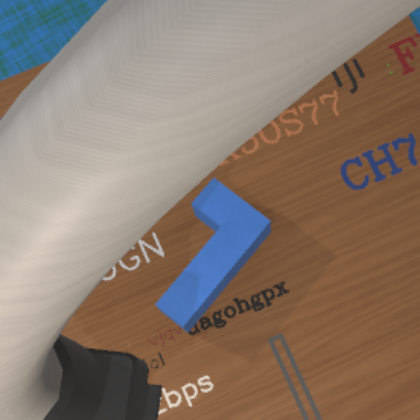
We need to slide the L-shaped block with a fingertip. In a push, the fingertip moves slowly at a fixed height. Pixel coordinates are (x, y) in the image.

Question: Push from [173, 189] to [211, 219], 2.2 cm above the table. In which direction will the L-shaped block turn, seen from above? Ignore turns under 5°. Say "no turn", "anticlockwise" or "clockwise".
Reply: clockwise
